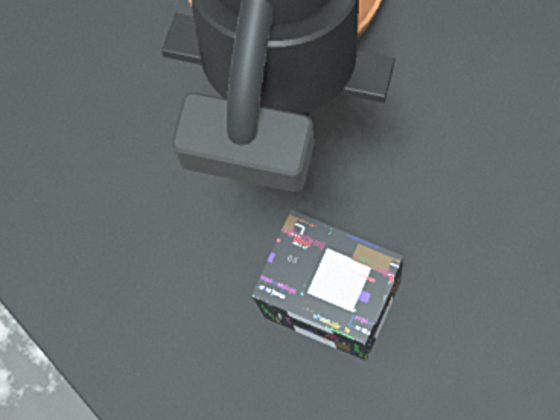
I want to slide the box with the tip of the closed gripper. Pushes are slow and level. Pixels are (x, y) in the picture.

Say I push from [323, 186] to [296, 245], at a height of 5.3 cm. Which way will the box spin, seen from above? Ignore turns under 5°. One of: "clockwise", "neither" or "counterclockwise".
counterclockwise
